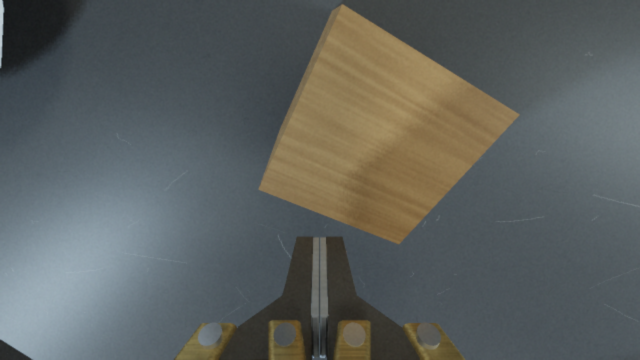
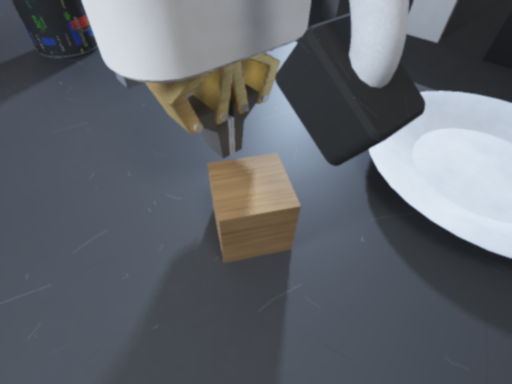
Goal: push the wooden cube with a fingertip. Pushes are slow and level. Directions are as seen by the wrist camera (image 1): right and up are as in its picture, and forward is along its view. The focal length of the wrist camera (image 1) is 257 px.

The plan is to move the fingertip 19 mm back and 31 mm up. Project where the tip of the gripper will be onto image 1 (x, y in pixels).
(319, 161)

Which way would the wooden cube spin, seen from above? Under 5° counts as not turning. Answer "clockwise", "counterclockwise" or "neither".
clockwise
